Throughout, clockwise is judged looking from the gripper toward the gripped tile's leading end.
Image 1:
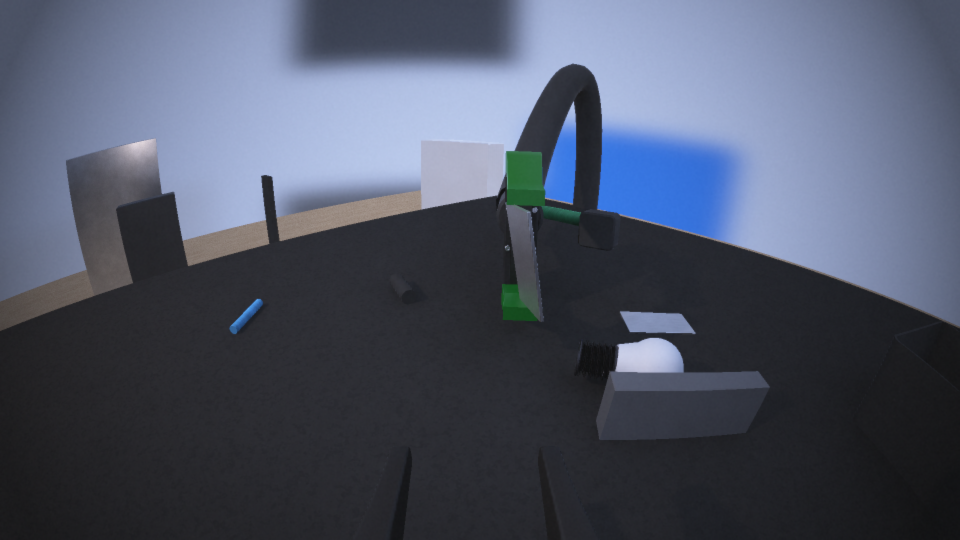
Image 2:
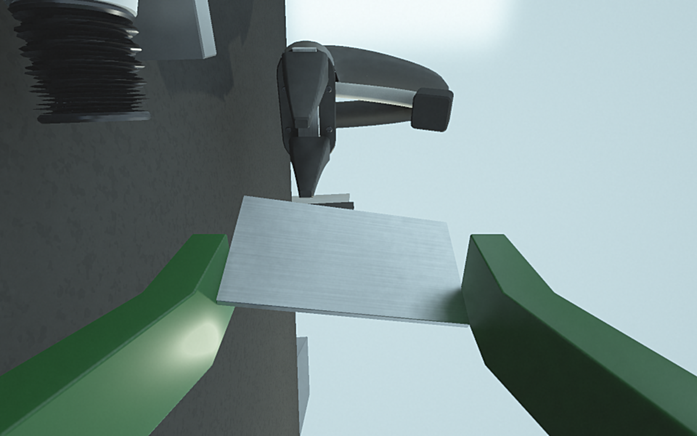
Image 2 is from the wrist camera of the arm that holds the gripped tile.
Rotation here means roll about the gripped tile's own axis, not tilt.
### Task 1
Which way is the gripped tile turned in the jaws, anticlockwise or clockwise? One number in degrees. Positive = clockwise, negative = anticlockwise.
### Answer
+10.7
